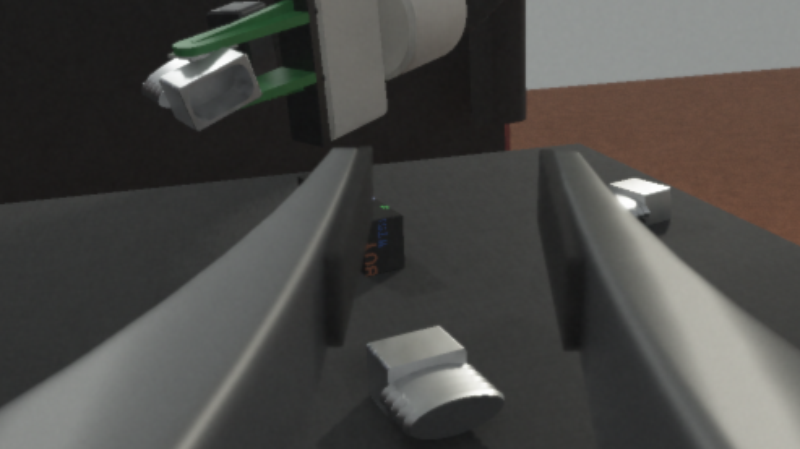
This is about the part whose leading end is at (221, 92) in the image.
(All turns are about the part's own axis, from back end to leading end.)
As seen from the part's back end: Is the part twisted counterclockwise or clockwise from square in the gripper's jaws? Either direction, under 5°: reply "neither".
clockwise
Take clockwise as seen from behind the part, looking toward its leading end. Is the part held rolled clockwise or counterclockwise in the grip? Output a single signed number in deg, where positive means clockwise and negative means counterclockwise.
14.1
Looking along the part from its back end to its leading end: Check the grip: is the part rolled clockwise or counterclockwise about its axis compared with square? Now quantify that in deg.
clockwise, 14.1°
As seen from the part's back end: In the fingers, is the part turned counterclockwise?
no
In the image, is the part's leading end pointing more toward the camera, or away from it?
toward
